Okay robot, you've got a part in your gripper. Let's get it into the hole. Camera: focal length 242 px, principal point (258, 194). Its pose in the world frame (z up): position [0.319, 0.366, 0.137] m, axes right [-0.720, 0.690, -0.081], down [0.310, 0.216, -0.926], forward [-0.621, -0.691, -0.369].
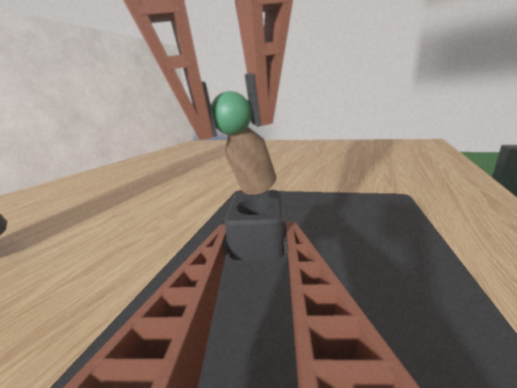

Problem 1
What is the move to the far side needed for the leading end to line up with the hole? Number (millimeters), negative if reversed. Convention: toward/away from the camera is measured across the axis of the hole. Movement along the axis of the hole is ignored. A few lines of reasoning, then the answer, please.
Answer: Leading end at (258, 182), hole at (255, 206)
Gap along the axis ≈ 15.5 mm
Pushed straight in, it lands at (261, 211)
Its miss has a component of 6.1 px to the near side
Scale that way ≈ 0.86 px/mm
Offset = 6.1 / 0.86 = 7.1 mm
=> 7.1
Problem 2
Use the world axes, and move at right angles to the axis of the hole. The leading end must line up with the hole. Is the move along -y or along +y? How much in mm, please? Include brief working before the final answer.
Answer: Move right ≈ -2.6 mm, along [-0.75, 0.66, 0.00]
Move to the far side ≈ 7.1 mm, along [-0.66, -0.75, 0.01]
y: -2.6 × 0.66 + 7.1 × -0.75 = -7.0 mm
=> 7.0 mm -y
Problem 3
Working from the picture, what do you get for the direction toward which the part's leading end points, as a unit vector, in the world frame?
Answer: [-0.39, -0.08, -0.92]
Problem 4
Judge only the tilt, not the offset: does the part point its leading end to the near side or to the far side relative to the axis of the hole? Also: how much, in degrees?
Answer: 18 degrees to the far side
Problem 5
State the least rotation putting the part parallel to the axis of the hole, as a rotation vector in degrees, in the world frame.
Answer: [4, -22, 0]
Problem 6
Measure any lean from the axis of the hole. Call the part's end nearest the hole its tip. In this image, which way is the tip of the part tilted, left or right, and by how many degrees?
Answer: Right, 14 degrees
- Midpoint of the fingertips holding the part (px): (235, 130)
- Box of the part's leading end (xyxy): [241, 170, 275, 194]
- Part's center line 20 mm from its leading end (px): (244, 146)
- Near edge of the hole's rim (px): (256, 214)
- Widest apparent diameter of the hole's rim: 39 px
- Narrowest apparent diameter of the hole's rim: 16 px
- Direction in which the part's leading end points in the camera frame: [0.30, 0.71, 0.63]
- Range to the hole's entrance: 12.6 cm
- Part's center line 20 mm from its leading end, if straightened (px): (254, 139)
